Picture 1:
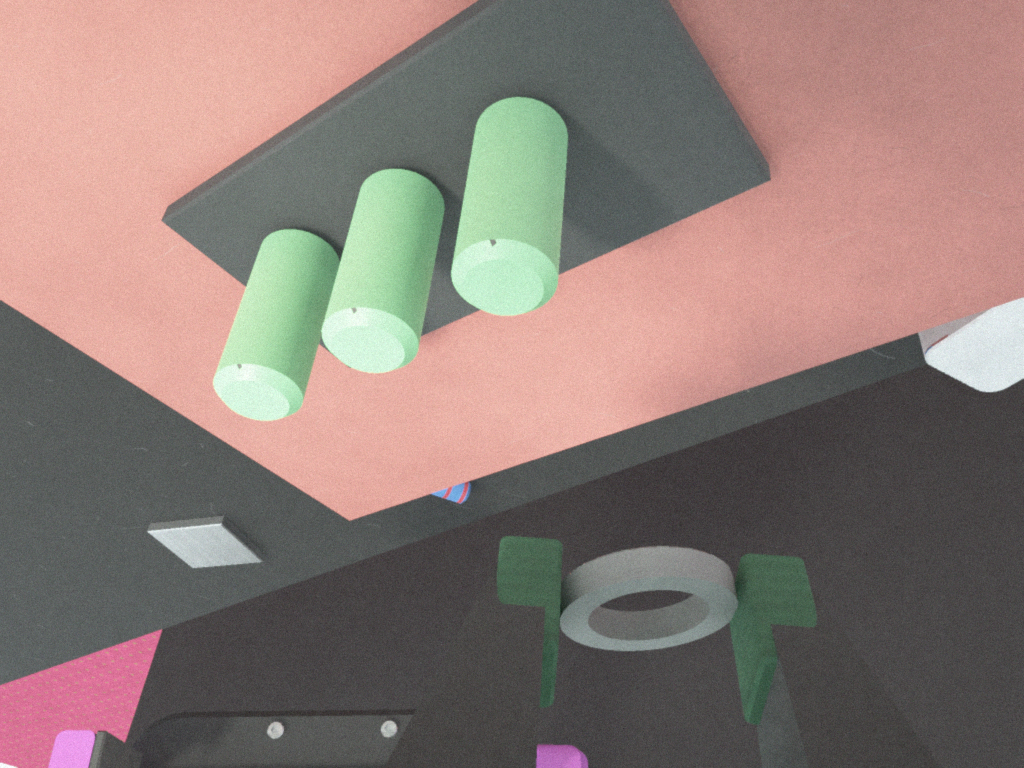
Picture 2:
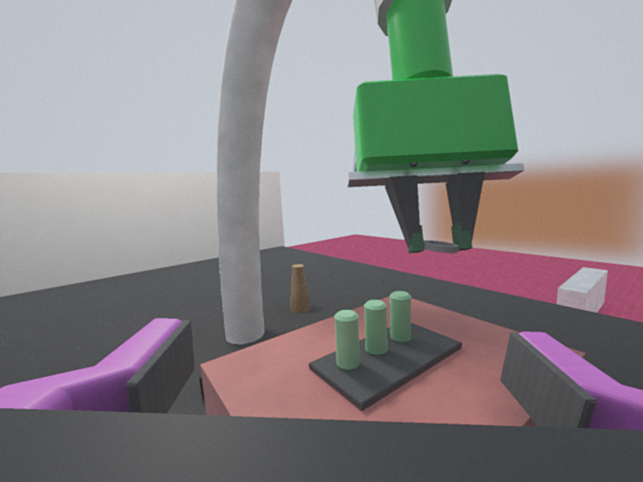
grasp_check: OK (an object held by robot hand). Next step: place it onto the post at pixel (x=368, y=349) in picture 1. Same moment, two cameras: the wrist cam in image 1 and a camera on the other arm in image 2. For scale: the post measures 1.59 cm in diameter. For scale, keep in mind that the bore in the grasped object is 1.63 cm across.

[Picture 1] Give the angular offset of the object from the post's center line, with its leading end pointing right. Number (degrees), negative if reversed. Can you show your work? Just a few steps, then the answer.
Leading end at (644, 586)
10 mm back along its center line: (654, 657)
If it were straight, that would be at (644, 657)
The difference has a component of 9.8 px right
At about 7.67 px/mm, that's 9.8 / 7.67 = 1.3 mm
Its rear end leans asin(1.3 / 10) = 7° that way, so its leading end points left
Final answer: -7
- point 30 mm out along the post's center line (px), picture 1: (330, 511)
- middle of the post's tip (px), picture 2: (375, 302)
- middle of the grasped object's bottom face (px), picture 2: (439, 249)
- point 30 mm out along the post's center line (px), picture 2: (374, 262)
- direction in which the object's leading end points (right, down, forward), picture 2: [-0.08, 0.98, 0.17]
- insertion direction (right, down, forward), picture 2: [0.05, 0.98, 0.17]
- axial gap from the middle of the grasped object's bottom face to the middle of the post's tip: 37.1 mm
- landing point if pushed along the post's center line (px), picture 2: (438, 300)
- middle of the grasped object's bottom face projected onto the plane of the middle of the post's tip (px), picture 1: (642, 374)
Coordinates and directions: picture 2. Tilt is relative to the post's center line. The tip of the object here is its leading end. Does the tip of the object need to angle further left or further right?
Further right
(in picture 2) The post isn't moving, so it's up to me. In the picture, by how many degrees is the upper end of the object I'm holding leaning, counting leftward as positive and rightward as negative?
-7°
